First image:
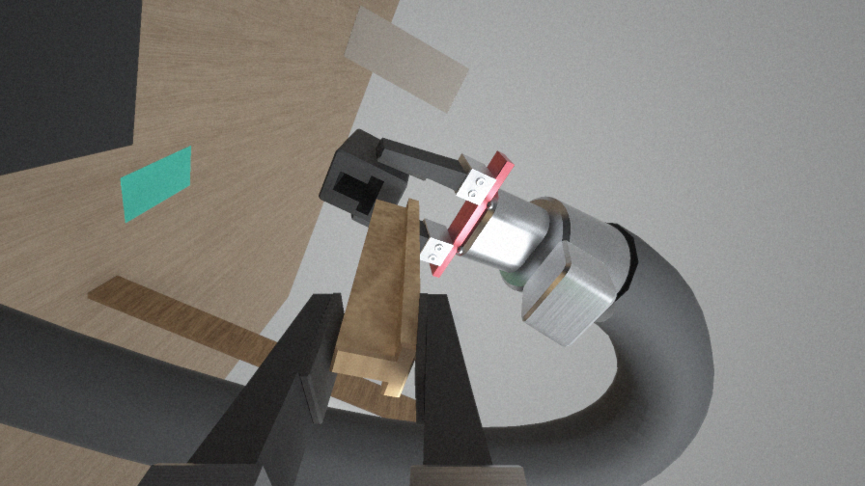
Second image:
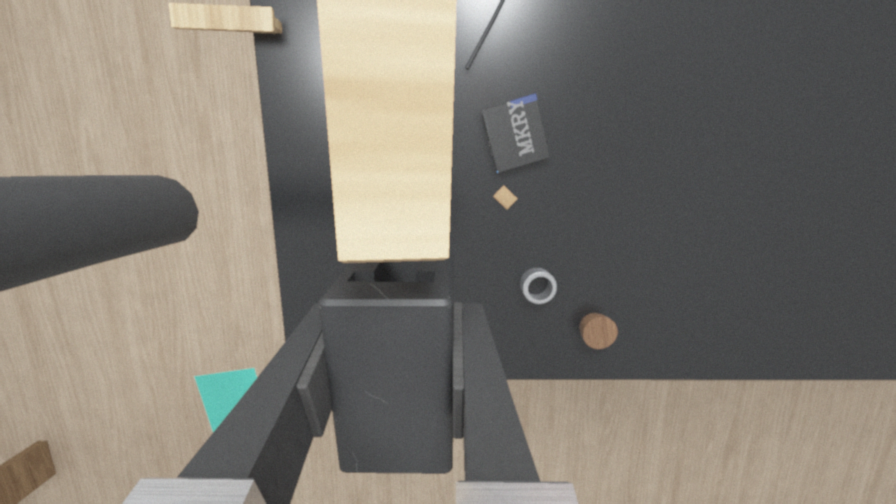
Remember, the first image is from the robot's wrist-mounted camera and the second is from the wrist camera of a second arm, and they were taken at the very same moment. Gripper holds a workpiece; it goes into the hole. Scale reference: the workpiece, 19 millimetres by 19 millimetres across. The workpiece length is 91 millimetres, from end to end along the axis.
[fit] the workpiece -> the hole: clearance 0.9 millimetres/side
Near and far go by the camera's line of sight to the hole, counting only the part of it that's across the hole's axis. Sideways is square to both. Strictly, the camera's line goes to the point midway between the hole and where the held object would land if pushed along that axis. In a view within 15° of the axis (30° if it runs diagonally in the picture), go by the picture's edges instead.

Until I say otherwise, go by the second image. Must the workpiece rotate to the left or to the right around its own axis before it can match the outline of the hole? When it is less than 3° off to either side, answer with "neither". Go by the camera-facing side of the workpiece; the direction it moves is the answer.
left
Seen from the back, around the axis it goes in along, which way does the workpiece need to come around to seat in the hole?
Clockwise
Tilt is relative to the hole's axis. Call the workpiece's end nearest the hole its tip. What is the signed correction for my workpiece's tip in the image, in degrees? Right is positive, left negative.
1.5°
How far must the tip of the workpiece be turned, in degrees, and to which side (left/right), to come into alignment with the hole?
1.5 degrees, right
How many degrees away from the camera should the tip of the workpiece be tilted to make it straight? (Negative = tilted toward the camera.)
-2.6°
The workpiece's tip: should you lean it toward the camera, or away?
toward
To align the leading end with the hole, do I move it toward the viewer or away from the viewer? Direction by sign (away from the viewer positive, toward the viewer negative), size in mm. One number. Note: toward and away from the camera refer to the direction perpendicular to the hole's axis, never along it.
20.5
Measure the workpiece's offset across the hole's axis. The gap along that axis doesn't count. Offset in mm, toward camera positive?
20.5 mm
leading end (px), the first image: [393, 212]
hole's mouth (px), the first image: [356, 189]
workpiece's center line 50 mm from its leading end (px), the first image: [385, 272]
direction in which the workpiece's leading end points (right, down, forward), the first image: [-0.04, -0.49, 0.87]
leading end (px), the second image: [394, 245]
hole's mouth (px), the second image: [396, 266]
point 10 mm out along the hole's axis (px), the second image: [395, 230]
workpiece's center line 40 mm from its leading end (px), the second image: [388, 12]
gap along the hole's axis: 11.8 mm
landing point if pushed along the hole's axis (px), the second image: [397, 299]
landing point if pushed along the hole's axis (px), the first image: [396, 202]
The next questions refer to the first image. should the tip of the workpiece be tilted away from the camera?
no
